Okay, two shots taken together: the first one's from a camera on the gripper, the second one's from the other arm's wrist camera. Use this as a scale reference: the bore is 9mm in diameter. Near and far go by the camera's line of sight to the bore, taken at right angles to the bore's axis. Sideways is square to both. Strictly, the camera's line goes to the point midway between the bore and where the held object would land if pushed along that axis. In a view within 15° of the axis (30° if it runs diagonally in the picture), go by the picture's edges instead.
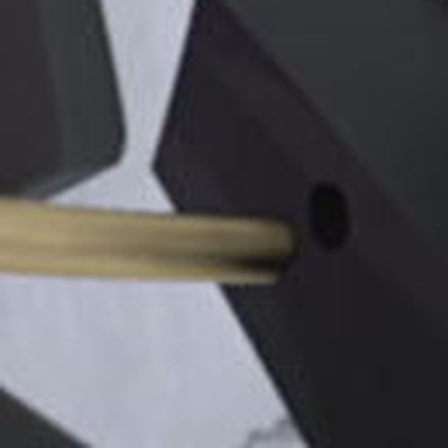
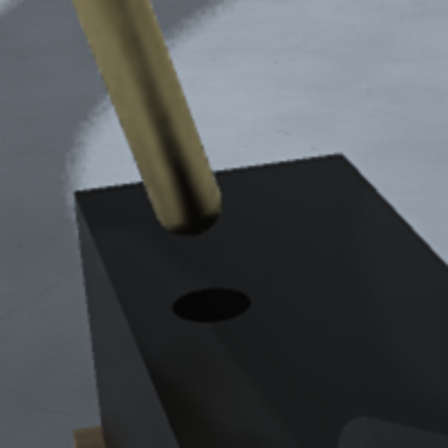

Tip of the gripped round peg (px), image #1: [290, 250]
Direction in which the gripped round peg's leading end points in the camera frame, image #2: [0.28, 0.80, 0.54]
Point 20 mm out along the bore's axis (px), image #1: [187, 254]
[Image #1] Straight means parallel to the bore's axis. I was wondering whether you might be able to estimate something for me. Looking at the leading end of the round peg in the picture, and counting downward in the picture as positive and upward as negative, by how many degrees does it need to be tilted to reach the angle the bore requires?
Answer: -12°
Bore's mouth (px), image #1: [328, 216]
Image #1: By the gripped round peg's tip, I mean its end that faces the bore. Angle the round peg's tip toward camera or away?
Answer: toward
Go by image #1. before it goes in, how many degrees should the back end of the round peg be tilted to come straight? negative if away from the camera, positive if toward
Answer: -10°
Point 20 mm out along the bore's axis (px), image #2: [198, 137]
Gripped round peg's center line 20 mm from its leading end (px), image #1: [148, 246]
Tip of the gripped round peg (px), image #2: [198, 230]
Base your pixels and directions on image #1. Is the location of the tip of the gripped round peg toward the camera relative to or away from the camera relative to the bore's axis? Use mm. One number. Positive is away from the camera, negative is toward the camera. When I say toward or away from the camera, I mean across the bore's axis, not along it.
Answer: -2.2
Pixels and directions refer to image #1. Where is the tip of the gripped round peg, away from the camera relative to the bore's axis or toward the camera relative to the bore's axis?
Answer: Toward
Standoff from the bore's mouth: 7.9 mm
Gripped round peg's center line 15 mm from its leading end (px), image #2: [154, 115]
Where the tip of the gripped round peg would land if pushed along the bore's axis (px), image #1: [342, 233]
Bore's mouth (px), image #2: [211, 304]
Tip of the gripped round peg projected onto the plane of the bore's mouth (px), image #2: [203, 293]
